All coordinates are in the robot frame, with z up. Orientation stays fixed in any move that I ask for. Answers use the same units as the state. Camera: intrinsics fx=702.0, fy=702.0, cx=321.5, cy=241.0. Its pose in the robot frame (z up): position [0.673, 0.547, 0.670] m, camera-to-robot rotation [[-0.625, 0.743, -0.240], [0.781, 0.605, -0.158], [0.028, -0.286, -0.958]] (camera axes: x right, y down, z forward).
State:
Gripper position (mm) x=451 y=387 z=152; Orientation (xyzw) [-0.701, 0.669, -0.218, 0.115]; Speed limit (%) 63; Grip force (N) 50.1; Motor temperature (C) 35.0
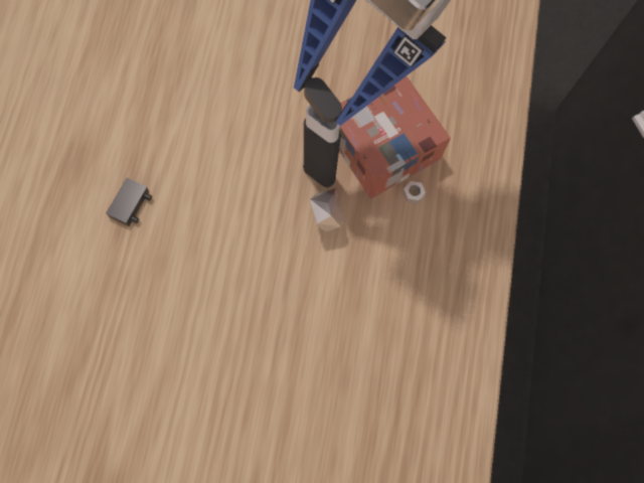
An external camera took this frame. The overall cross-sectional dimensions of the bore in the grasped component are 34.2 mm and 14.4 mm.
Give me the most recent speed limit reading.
63%
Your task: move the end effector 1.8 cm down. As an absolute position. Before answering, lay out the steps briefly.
Now at x=451 y=387 z=152
Move by x=0 y=0 z=-18
x: 451 + 0 = 451
y: 387 + 0 = 387
z: 152 - 18 = 134
Answer: x=451 y=387 z=134
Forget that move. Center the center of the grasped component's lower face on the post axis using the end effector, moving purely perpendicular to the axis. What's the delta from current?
x=1 y=3 z=0
